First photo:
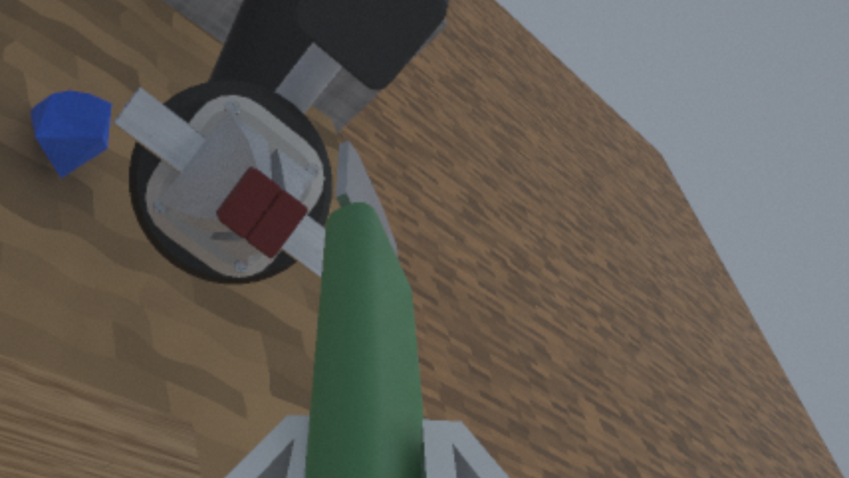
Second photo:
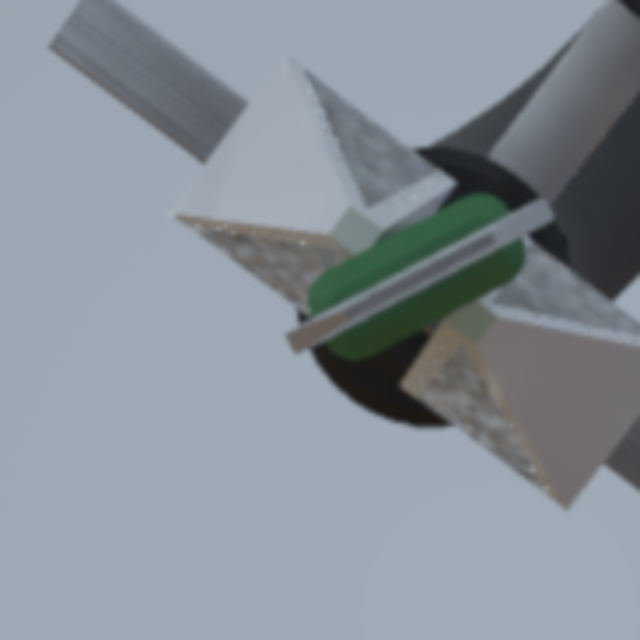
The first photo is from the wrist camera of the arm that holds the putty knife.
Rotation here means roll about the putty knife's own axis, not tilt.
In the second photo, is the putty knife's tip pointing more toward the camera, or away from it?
toward
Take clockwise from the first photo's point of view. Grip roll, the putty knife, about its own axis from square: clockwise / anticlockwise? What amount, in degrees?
25.6 degrees anticlockwise
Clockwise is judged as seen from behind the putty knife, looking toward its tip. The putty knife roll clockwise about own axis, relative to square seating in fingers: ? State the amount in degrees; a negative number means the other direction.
-25.6
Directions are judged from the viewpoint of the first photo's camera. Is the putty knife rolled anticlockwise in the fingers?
yes
